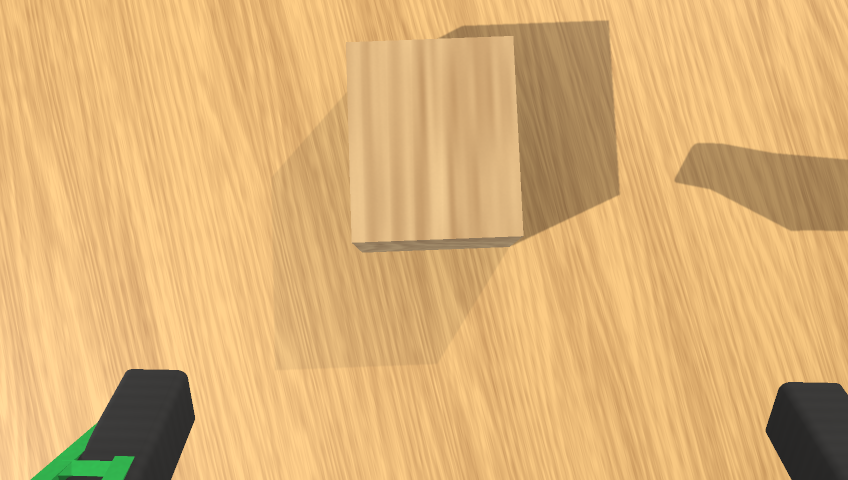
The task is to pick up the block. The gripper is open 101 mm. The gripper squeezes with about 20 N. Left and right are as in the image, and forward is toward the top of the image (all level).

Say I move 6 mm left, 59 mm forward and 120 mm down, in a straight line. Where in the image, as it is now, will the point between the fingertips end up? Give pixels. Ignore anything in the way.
(436, 185)

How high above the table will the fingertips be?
19 mm

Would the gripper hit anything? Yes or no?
No
